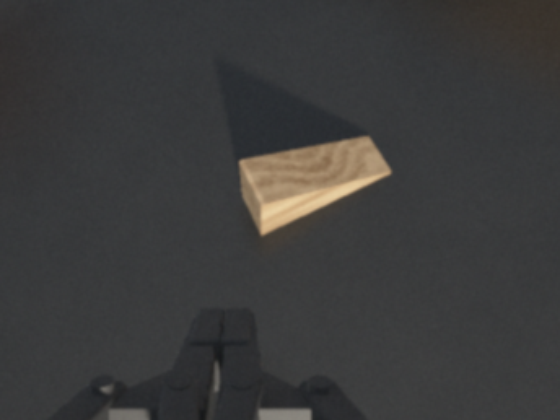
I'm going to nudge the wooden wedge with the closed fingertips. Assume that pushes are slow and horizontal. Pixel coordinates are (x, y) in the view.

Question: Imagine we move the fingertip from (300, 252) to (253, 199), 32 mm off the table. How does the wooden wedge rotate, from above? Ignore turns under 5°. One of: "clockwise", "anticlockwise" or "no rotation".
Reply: clockwise
